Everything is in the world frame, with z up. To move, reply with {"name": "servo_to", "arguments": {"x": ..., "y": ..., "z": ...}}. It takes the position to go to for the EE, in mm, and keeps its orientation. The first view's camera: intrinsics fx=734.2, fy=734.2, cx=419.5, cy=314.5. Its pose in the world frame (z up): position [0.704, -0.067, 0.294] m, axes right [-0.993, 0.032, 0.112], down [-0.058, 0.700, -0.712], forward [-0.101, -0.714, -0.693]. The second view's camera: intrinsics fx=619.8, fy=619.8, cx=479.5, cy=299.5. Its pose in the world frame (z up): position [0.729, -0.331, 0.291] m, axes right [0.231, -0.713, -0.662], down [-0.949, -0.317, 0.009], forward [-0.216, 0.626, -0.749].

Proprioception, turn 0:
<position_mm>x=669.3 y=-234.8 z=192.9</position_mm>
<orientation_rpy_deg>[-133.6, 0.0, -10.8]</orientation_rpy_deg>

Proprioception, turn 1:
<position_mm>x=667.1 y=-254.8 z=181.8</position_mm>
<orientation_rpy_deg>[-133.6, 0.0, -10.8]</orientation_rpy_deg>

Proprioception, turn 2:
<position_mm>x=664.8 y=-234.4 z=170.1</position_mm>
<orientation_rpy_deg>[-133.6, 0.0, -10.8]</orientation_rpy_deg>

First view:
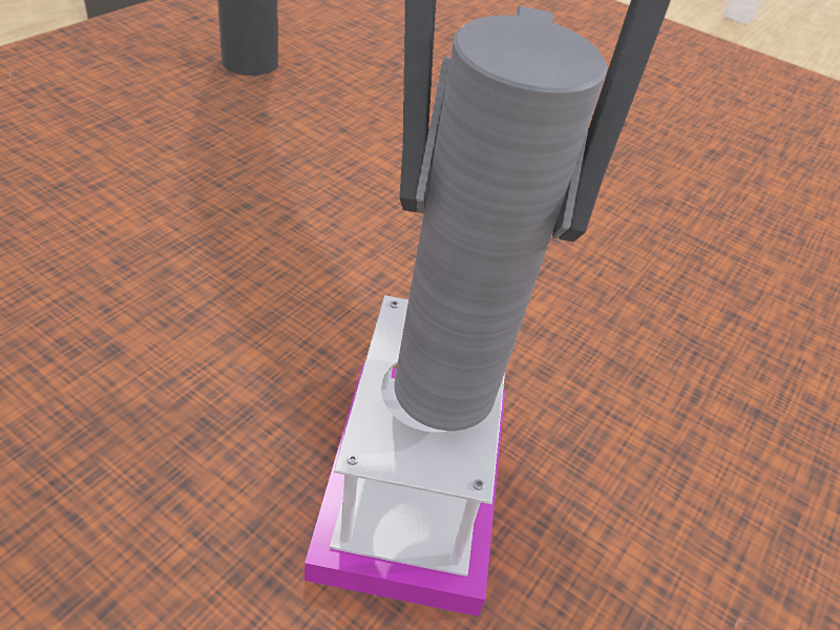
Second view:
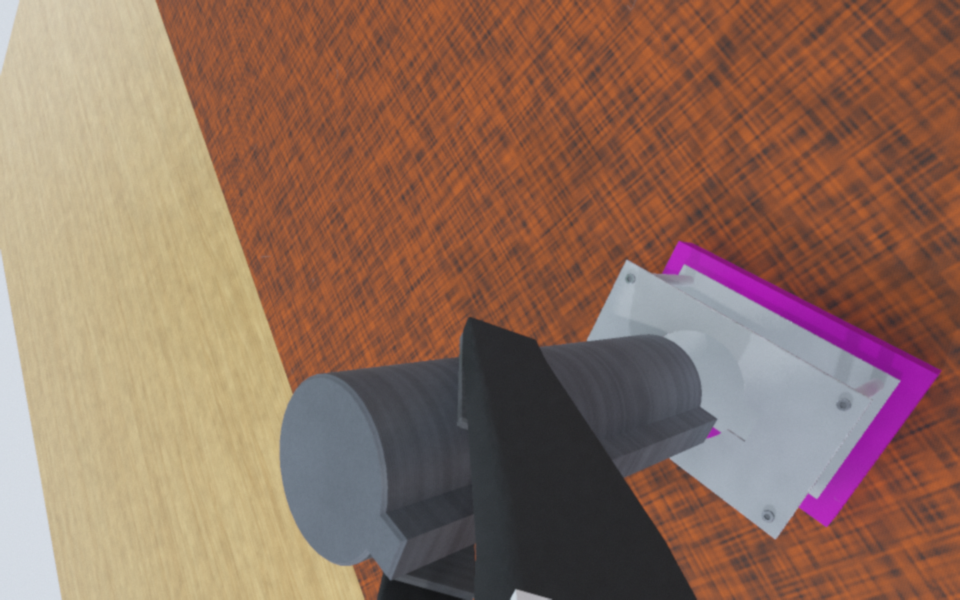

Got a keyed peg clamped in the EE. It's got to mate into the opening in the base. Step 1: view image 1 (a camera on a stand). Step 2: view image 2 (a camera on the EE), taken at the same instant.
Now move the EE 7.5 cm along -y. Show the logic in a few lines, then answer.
Now at x=664.8 y=-234.4 z=170.1
Move by x=0.0 y=-75.0 z=0.0
x: 664.8 + 0.0 = 664.8
y: -234.4 - 75.0 = -309.4
z: 170.1 + 0.0 = 170.1
So: {"name": "servo_to", "arguments": {"x": 664.8, "y": -309.4, "z": 170.1}}
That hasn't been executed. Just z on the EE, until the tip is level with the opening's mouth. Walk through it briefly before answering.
Now at x=664.8 y=-234.4 z=170.1
Move by x=0.0 y=0.0 z=-11.1
x: 664.8 + 0.0 = 664.8
y: -234.4 + 0.0 = -234.4
z: 170.1 - 11.1 = 159.0
So: {"name": "servo_to", "arguments": {"x": 664.8, "y": -234.4, "z": 159.0}}
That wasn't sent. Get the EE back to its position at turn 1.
{"name": "servo_to", "arguments": {"x": 667.1, "y": -254.8, "z": 181.8}}
